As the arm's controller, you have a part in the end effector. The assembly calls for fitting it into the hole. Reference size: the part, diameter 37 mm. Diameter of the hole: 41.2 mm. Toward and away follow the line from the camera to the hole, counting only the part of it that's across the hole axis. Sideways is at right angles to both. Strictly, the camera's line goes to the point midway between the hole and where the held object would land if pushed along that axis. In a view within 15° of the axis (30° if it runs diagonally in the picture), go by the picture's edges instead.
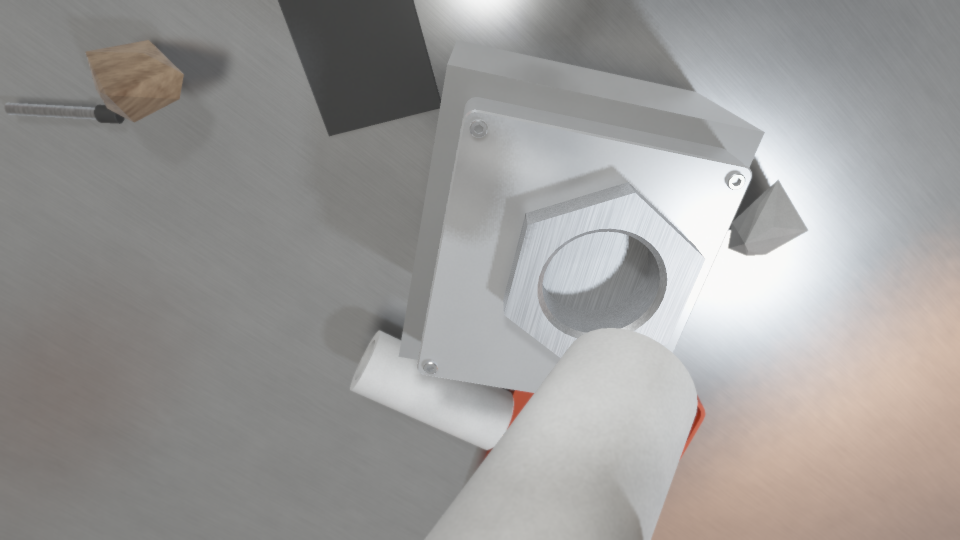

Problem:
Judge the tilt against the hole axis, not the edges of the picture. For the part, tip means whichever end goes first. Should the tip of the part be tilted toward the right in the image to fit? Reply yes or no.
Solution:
no
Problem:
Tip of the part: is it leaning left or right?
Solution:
Right.
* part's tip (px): (625, 388)
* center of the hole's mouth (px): (601, 287)
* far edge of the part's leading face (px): (639, 443)
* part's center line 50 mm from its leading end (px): (549, 528)
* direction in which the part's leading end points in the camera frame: [0.51, -0.41, 0.76]
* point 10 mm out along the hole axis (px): (607, 302)
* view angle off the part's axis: 40.4°
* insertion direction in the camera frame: [0.01, -0.47, 0.88]
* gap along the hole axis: 52.2 mm
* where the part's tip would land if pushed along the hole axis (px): (593, 290)
